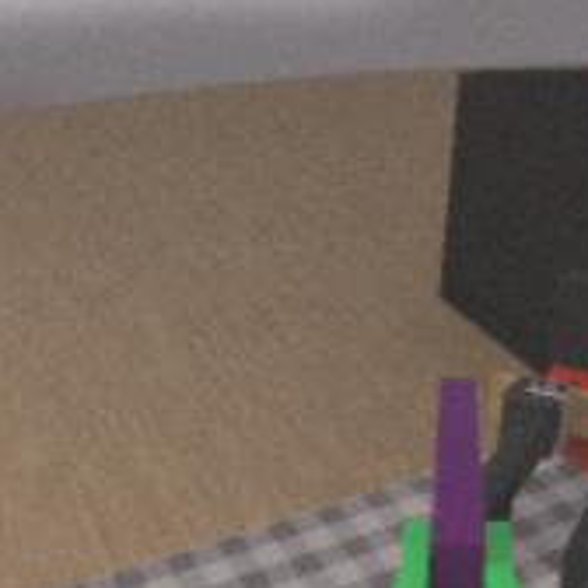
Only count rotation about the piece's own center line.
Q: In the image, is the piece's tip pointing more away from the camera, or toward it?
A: away
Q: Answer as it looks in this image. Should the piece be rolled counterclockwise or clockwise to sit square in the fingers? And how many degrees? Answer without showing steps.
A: counterclockwise, 5°
